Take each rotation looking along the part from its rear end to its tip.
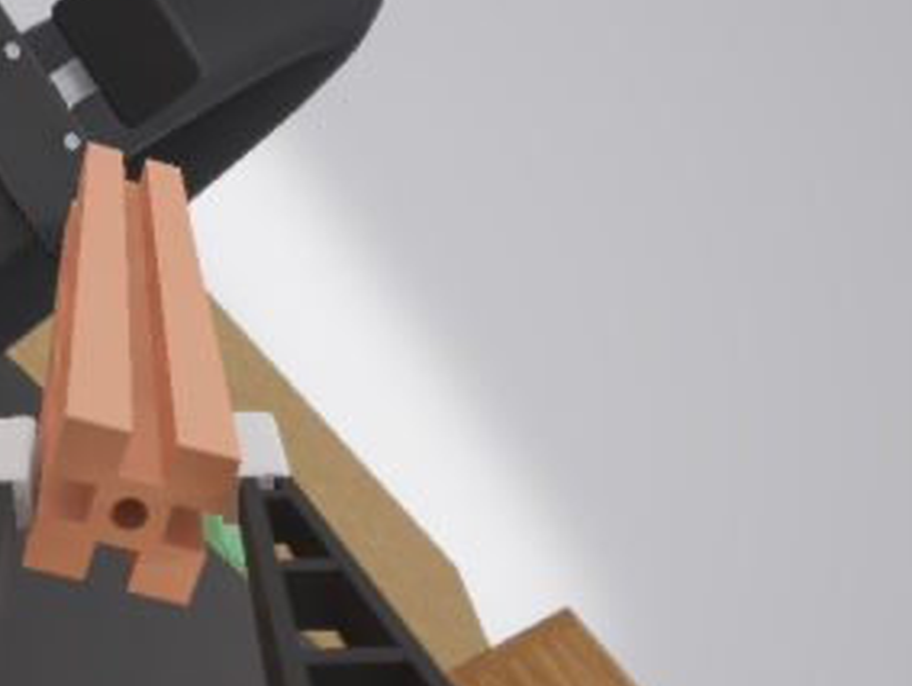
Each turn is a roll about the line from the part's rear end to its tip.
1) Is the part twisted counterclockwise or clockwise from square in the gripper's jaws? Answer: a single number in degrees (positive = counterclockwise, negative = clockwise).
-17

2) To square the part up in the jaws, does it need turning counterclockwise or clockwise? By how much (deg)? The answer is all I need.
counterclockwise, 17 degrees

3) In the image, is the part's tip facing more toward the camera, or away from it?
away
